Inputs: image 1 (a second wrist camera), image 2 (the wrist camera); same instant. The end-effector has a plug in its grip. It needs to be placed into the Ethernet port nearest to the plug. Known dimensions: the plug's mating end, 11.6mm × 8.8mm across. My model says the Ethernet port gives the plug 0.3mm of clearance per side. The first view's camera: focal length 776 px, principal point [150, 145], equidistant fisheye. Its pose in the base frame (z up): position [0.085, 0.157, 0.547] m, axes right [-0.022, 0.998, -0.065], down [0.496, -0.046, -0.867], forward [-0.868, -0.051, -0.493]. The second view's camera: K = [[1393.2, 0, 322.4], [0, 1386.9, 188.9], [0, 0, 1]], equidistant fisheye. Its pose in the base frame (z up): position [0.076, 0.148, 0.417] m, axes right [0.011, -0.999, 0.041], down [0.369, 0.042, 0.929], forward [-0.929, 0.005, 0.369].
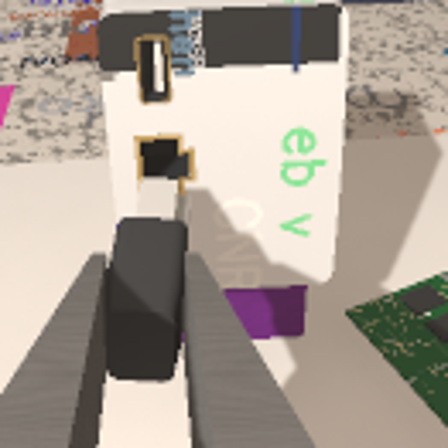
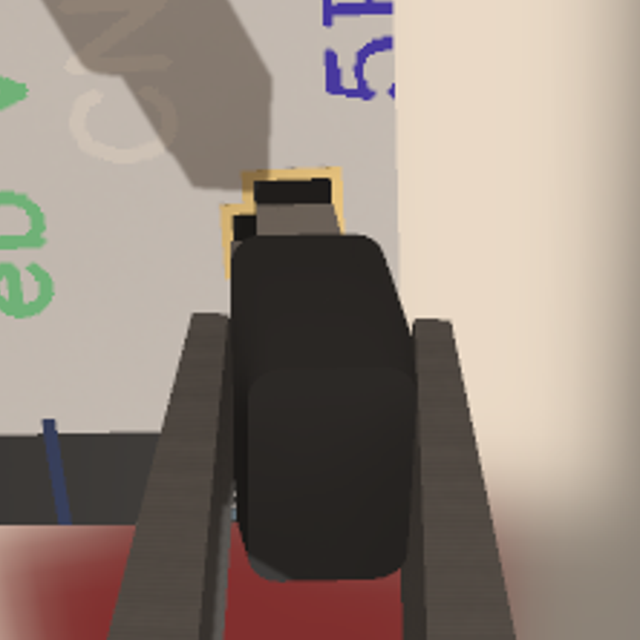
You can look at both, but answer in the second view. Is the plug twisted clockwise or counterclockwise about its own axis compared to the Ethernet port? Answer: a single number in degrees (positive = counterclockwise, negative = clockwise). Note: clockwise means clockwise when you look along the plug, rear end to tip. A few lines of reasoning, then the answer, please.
Across its tip, its midline runs from [242, 266] to [344, 265]
Matched to the Ethernet port, that would run from [243, 269] to [344, 262]
So it's rolled about 4° clockwise
Answer: -4
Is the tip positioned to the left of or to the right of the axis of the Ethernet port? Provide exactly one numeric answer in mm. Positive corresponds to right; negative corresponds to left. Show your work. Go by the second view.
Tip at [293, 266], Ethernet port at [295, 239]
Gap along the axis ≈ 10.1 mm
Pushed straight in, it lands at [294, 221]
Its miss has a component of 0.8 px left
Scale that way ≈ 10.67 px/mm
Offset = 0.8 / 10.67 = 0.1 mm
Answer: -0.1
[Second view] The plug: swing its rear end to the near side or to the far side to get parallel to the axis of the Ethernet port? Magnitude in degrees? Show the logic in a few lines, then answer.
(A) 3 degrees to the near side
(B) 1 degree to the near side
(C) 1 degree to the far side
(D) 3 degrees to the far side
Tip at [293, 266]
30 mm back along its center line: [322, 431]
If it were straight, that would be at [289, 451]
The difference has a component of 19.7 px to the near side
At about 12.47 px/mm, that's 19.7 / 12.47 = 1.6 mm
Its rear end leans asin(1.6 / 30) = 3° that way, so its tip points to the far side
Answer: D
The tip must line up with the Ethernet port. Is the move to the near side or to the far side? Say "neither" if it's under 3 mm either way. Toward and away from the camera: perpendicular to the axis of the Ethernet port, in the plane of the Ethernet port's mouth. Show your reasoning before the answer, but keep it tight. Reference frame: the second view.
The second view: tip at [293, 266], Ethernet port at [295, 239]
The first view: tip at [160, 203], Ethernet port at [160, 166]
Let g be the gap along the axis, d the offset away from the second view's camera, and s the offset to the right in the second view
s ≈ -0.1 mm
In the second view it looks 2.4 mm out along the axis: 0.4 g + 0.92 d = 2.4
In the first view it looks 6.8 mm out along the axis: 0.52 g - 0.85 d + 0.01 s = 6.8
Solving: g = 10.1 mm, d = -1.8 mm
Answer: neither
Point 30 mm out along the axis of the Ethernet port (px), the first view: [158, 261]
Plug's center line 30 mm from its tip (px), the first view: [144, 318]
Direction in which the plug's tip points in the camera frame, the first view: [0.09, -0.54, 0.84]
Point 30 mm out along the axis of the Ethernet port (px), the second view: [292, 400]
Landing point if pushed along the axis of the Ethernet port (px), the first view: [160, 174]
